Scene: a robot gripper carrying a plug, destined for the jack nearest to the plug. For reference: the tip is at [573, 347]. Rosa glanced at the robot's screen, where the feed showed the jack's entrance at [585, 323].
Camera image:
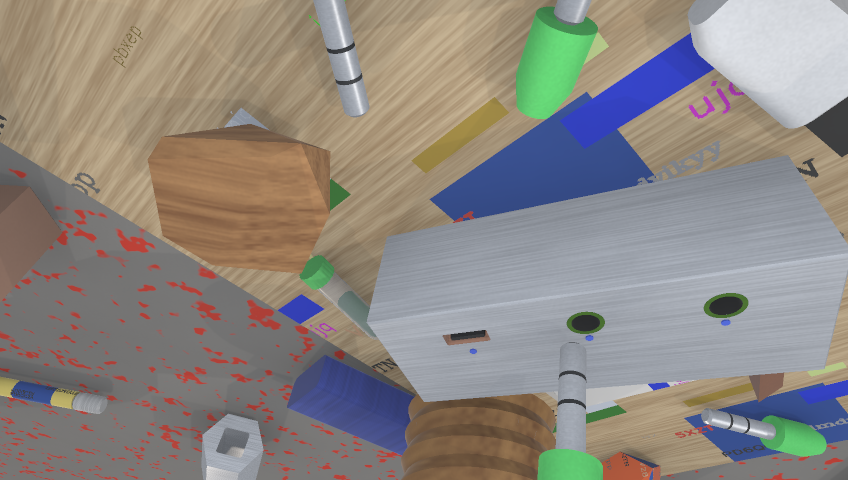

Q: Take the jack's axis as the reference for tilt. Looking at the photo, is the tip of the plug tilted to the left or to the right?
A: To the right.
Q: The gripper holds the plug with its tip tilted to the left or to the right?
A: The tip is tilted to the right.
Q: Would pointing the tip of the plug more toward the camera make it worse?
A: No
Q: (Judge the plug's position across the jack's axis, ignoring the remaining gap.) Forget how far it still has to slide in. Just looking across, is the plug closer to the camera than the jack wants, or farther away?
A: farther away
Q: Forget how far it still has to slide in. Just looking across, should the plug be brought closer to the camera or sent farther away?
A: closer
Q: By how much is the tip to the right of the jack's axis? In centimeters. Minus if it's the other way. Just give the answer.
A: -0.4
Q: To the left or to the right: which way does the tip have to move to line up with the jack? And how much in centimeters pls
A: 0.4 cm right
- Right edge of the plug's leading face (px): [582, 347]
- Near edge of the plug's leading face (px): [572, 341]
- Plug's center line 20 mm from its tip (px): [571, 420]
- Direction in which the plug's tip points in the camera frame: [0.23, -0.68, 0.70]
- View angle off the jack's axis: 54°
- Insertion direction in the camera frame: [0.12, -0.70, 0.71]
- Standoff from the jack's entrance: 0.4 cm
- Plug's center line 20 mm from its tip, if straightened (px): [581, 421]
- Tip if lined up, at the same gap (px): [587, 335]
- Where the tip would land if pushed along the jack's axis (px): [571, 334]
